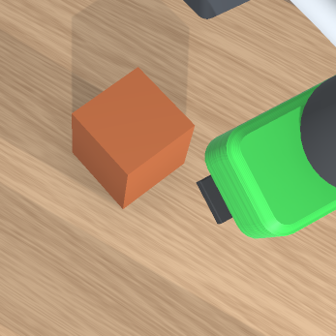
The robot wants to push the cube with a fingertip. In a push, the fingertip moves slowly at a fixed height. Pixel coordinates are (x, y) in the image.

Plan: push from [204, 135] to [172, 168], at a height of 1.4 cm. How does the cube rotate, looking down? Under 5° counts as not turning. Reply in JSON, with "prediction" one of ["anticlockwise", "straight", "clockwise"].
{"prediction": "clockwise"}
